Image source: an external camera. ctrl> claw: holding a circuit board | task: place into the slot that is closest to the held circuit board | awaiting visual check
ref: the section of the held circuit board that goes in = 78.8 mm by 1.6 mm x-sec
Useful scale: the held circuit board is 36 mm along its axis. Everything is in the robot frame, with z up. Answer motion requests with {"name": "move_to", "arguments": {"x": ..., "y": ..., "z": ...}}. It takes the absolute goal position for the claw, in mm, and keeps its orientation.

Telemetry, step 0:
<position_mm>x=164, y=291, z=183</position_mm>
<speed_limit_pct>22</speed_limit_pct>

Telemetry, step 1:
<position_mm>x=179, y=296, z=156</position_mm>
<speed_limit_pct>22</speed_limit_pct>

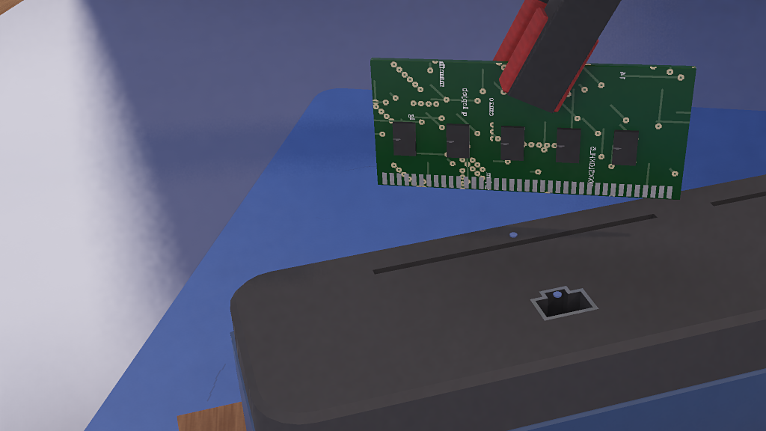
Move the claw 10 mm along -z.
{"name": "move_to", "arguments": {"x": 179, "y": 296, "z": 146}}
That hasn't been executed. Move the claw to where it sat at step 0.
{"name": "move_to", "arguments": {"x": 164, "y": 291, "z": 183}}
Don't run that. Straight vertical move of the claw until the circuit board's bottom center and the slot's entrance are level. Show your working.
Now at x=179, y=296, z=156
Move by x=0, y=0, z=-11
x: 179 + 0 = 179
y: 296 + 0 = 296
z: 156 - 11 = 145
Answer: {"name": "move_to", "arguments": {"x": 179, "y": 296, "z": 145}}
